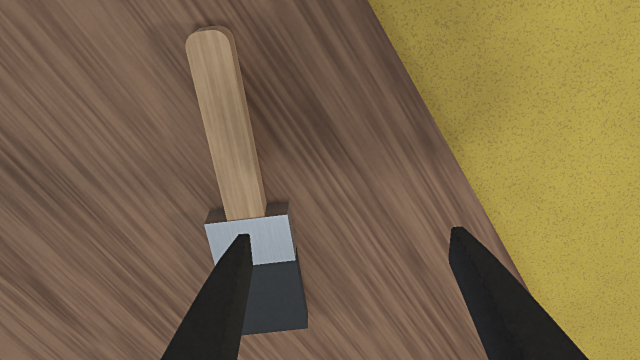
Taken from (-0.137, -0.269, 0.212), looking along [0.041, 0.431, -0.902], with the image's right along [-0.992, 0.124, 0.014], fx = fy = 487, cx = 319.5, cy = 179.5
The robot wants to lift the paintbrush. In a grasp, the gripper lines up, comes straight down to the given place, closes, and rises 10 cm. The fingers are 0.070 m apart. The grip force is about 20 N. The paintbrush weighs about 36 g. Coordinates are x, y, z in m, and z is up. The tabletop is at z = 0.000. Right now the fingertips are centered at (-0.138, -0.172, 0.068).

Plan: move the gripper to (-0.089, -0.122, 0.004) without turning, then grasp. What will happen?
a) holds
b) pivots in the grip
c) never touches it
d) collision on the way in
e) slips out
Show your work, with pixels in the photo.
Open fingertips: (189, 273) and (324, 268)
Their height above the table: 0.004 m
Way in: clear.
The fingers overlap it by 0.008 m from their tips.
Width at the pads: 0.040 m
Once gripped, the pads press on it head-on.
Weight: about 36 g
Center of mass: (248, 220), 0.032 m horizontally from the middle of where it's gripped
The pads can hold that.
Answer: a
